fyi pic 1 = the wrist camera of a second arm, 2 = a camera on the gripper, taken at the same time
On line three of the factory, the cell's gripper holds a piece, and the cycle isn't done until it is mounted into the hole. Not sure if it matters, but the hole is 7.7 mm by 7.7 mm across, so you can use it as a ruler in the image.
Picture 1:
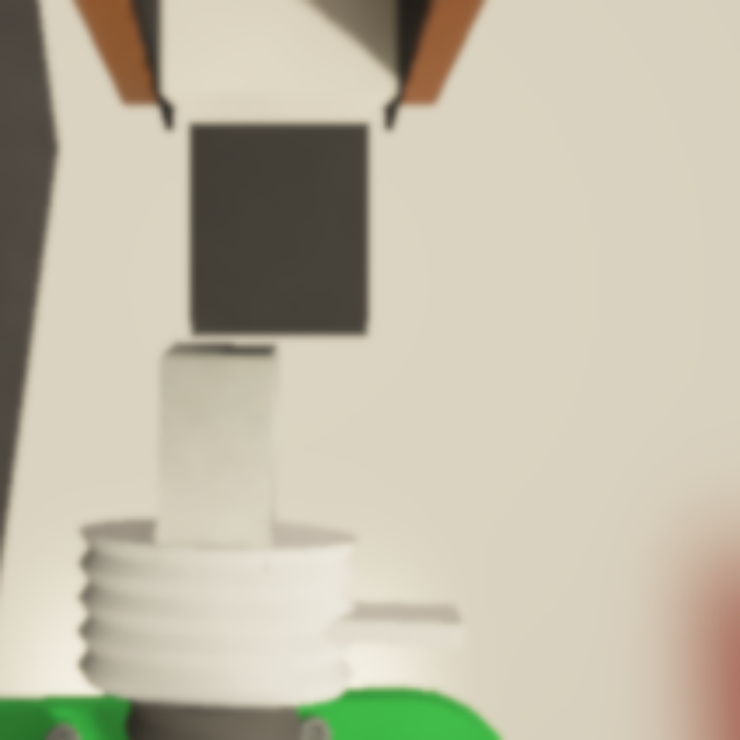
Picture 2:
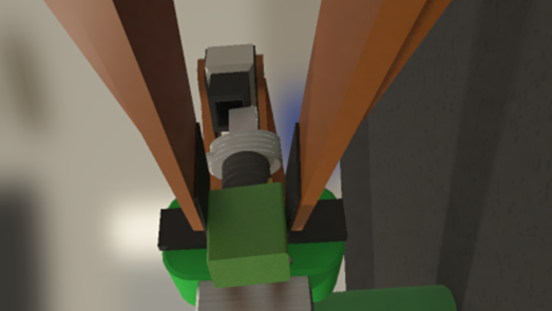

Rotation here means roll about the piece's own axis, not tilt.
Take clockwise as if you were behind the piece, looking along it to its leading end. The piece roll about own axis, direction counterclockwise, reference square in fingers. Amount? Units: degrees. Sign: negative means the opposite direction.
+7
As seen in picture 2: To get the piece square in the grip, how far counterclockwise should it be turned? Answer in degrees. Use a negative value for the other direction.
-7
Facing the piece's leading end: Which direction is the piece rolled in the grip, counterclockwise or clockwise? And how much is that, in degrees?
7 degrees clockwise
